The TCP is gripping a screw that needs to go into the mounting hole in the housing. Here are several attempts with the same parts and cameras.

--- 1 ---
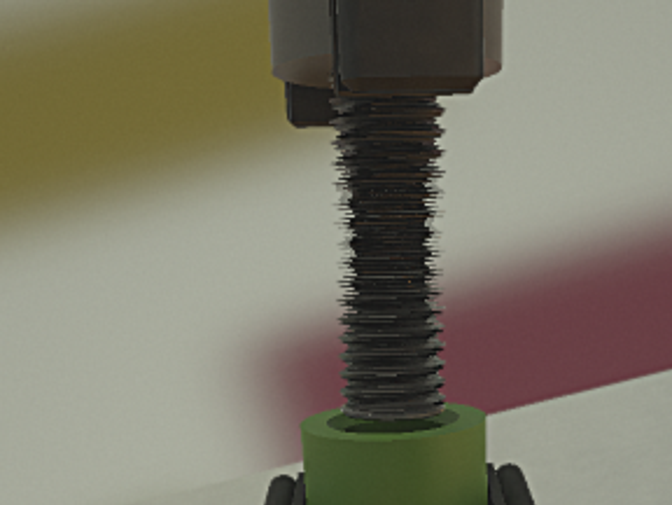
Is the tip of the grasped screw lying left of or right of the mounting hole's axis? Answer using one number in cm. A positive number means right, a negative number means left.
0.00

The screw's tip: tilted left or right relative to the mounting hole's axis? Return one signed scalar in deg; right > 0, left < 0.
-2

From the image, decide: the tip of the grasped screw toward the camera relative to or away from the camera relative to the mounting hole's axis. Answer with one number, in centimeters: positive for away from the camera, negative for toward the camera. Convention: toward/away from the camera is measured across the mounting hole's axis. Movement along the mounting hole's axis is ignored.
0.00

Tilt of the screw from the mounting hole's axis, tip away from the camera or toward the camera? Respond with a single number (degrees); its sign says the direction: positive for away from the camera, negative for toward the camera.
-1

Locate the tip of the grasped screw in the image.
(392, 412)

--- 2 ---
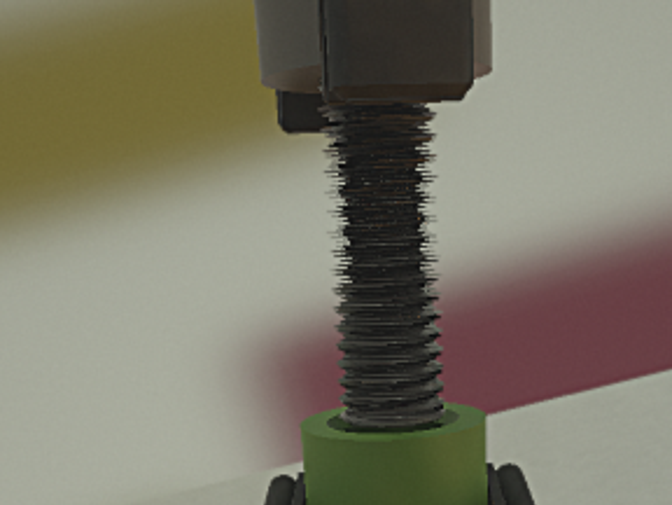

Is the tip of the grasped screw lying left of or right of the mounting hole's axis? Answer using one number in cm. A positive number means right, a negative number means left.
0.00

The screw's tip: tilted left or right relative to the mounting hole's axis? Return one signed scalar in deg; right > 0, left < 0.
0

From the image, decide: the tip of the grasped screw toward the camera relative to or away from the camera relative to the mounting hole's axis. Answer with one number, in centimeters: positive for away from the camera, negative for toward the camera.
0.00

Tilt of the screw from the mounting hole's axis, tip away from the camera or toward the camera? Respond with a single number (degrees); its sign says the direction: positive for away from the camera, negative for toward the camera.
0

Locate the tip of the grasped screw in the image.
(392, 417)

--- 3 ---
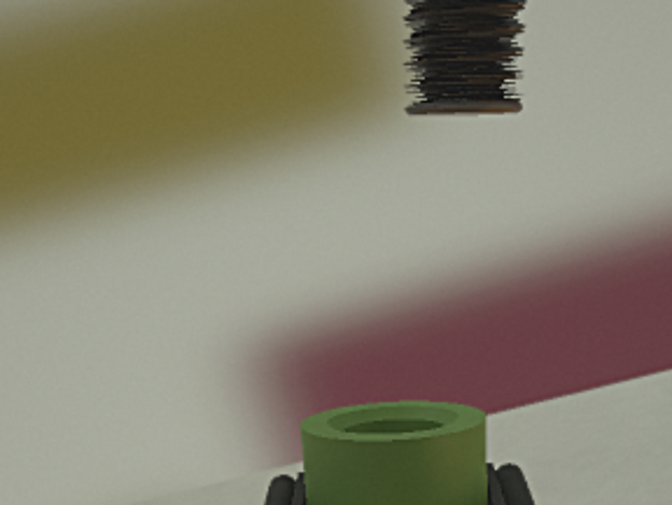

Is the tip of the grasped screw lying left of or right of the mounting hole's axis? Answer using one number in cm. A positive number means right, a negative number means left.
0.85

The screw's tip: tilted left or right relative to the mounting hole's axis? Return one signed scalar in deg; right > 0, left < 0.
-2

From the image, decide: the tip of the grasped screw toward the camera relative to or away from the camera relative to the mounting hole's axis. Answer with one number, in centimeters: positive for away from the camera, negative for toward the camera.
-0.14

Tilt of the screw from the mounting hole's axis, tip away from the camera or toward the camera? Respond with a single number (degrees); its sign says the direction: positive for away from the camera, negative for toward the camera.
4

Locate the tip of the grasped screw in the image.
(463, 114)

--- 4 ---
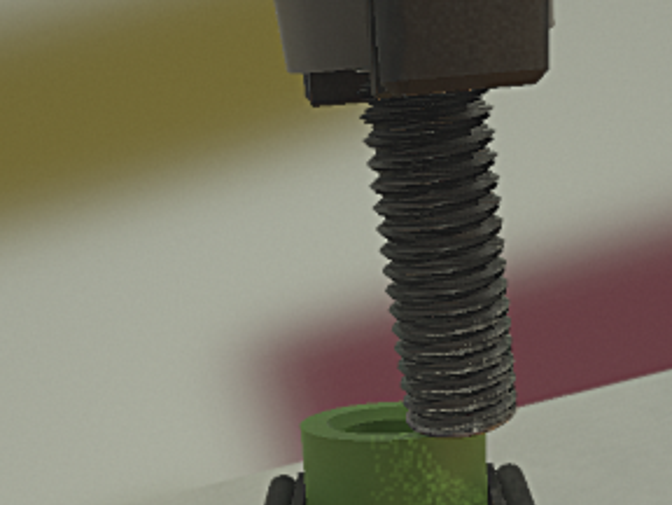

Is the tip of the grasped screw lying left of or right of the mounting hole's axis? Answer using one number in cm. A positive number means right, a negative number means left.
0.74

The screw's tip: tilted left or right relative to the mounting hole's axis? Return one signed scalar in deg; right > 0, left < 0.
5

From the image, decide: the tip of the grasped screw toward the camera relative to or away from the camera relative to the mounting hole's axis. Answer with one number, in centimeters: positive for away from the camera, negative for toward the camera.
-0.65

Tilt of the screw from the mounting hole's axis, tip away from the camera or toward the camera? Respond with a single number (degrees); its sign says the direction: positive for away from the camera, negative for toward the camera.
12

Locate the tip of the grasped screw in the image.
(461, 415)

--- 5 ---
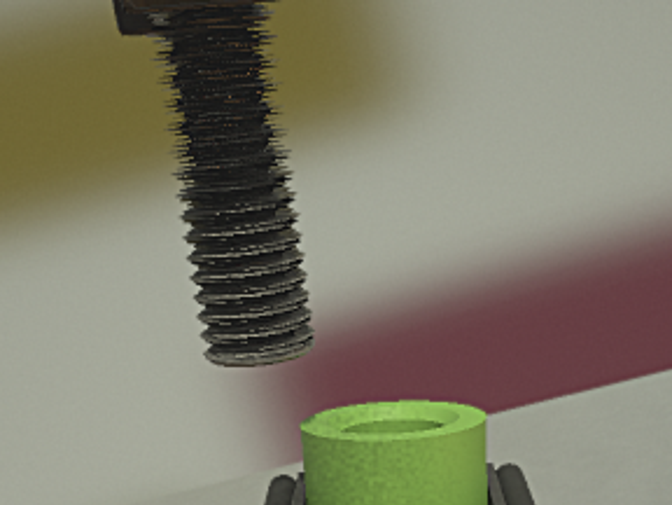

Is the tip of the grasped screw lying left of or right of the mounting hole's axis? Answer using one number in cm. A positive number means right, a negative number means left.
-1.37

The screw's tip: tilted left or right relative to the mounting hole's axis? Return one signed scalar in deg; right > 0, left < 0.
3

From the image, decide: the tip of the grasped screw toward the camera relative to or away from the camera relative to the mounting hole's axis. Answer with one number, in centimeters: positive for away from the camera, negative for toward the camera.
-0.28

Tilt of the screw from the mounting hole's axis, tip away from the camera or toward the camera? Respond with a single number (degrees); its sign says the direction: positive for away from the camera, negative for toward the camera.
7

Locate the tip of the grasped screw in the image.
(261, 352)

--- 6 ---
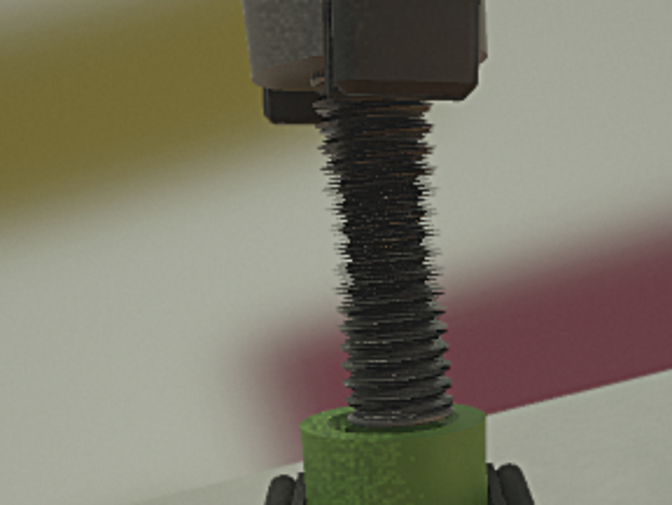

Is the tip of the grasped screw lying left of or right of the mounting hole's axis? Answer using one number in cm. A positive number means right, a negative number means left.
0.09

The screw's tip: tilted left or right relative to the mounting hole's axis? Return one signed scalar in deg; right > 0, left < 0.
3

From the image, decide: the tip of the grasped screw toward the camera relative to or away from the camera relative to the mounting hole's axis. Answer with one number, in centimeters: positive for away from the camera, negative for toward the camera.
-0.25

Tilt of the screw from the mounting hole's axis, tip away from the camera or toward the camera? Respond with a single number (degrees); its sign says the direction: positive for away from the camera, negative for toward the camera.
-1

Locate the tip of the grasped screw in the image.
(401, 417)
